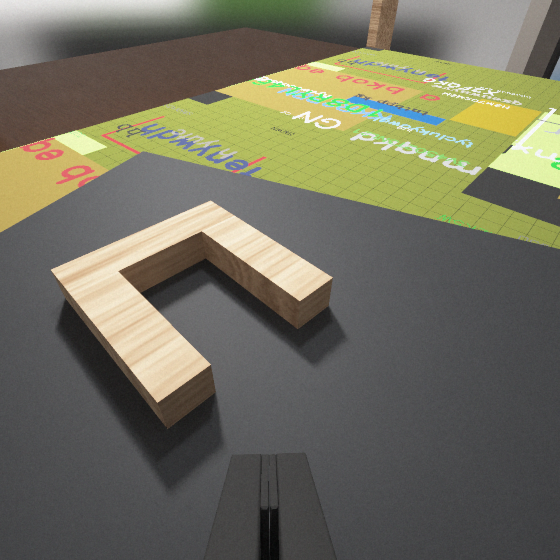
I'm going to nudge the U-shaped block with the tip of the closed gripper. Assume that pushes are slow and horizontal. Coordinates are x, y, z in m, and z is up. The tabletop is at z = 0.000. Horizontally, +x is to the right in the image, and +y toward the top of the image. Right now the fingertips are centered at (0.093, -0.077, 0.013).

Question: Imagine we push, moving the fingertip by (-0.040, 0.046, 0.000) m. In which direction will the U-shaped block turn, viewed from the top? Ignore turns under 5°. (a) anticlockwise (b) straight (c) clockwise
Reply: c
